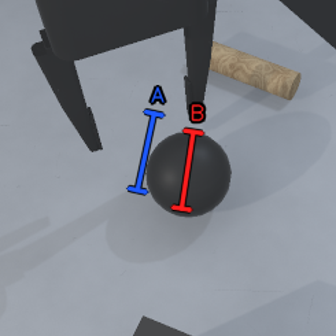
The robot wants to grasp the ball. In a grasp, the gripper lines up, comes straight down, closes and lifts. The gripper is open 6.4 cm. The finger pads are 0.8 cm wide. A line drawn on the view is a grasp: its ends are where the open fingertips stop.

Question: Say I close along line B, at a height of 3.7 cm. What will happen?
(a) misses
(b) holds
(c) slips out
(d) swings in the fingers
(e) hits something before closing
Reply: b
